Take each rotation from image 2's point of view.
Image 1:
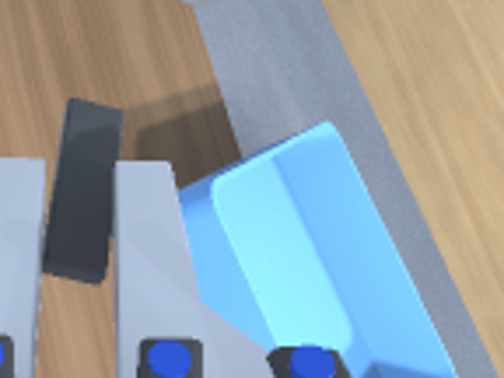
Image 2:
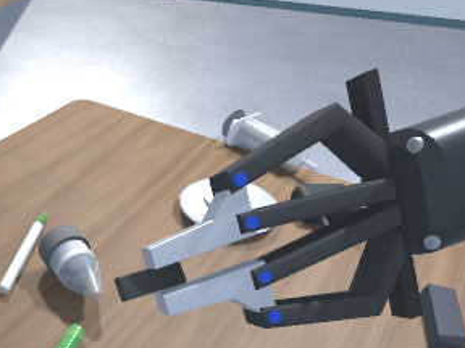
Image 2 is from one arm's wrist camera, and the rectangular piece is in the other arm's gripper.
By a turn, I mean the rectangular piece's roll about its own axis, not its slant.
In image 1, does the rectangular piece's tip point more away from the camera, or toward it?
Away
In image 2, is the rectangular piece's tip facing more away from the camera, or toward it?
Toward
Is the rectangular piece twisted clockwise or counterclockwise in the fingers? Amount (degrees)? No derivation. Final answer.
14 deg counterclockwise
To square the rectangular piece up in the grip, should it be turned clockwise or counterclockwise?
Clockwise
